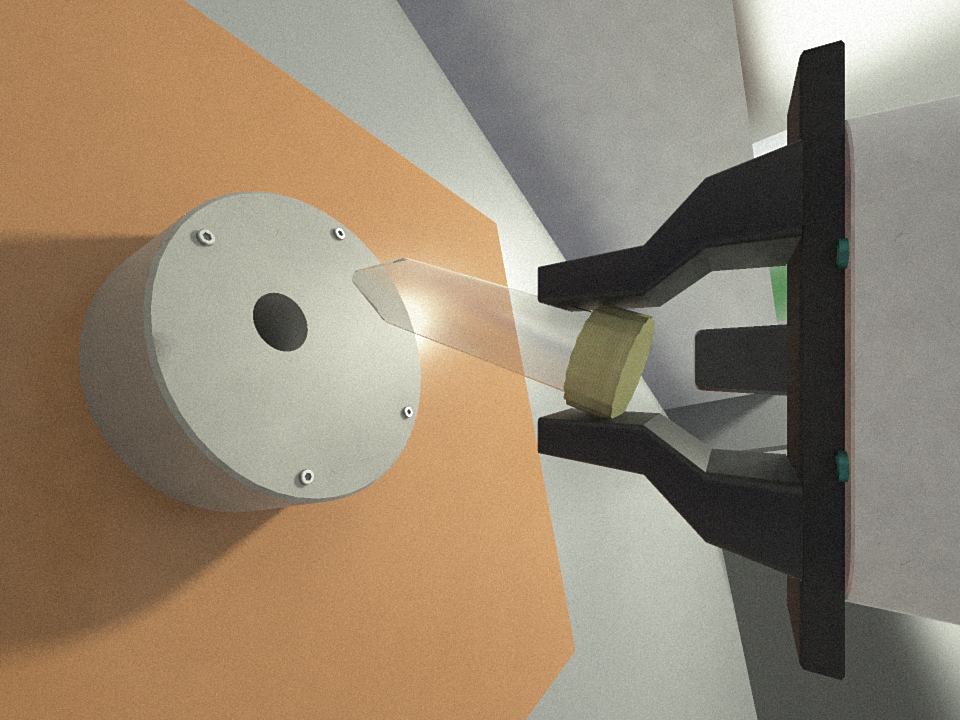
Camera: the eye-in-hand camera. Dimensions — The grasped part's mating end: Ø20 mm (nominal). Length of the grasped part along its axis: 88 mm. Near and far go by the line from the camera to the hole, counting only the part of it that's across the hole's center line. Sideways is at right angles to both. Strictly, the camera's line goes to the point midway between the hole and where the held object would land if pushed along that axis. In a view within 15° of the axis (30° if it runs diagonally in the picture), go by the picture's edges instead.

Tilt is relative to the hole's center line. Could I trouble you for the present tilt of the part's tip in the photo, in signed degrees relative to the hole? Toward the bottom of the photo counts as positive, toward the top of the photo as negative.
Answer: -29°

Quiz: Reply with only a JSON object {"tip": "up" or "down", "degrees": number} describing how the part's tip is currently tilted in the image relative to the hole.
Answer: {"tip": "up", "degrees": 29}

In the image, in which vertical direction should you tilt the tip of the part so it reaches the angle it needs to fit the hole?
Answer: Down

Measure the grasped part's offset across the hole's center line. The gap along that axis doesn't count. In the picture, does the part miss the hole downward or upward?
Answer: It misses upward in the picture.

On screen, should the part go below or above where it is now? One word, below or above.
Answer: below

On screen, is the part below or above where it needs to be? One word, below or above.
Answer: above

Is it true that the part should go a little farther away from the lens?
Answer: No
